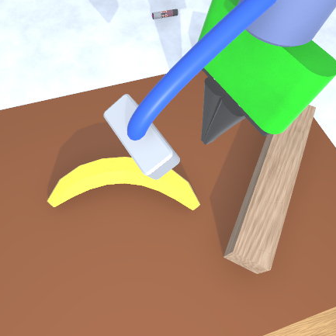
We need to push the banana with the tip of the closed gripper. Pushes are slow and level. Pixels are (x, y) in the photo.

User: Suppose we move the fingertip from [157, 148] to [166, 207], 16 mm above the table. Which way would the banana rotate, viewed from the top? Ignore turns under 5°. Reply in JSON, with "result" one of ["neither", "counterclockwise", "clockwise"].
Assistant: {"result": "clockwise"}
